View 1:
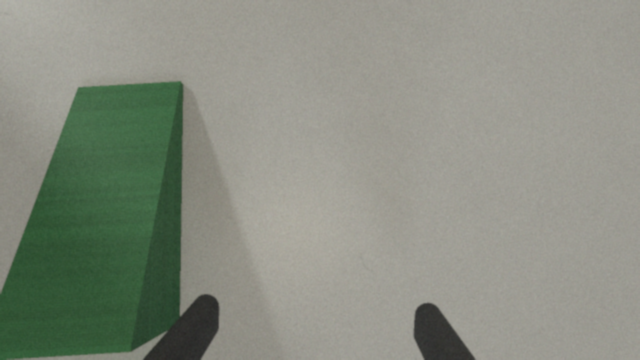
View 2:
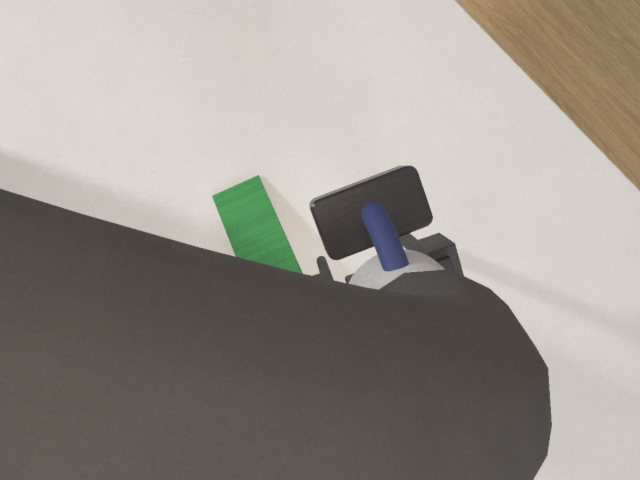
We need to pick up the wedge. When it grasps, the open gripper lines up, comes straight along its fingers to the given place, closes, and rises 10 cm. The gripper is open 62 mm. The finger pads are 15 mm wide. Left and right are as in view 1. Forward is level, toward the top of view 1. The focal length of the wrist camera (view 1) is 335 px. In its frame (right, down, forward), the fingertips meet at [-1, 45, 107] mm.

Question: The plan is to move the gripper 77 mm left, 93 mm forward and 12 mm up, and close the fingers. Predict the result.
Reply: The fingers miss it, and close on air.
